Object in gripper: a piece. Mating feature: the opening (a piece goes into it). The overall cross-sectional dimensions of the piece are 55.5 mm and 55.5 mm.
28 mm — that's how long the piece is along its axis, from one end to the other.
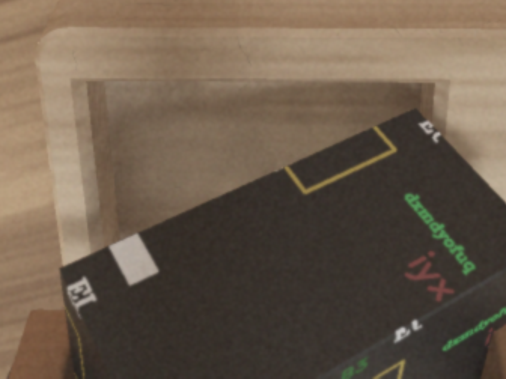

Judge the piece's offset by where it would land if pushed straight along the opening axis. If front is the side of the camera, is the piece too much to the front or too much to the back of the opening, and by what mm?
Too much to the front, 3.4 mm.
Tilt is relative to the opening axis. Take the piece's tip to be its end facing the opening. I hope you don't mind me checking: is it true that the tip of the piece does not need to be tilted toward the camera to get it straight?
Yes
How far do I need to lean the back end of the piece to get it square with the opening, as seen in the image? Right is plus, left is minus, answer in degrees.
-33°
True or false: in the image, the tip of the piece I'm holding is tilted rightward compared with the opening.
False
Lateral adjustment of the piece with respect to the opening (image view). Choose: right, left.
Right
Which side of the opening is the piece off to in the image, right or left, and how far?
Left, 1.8 mm
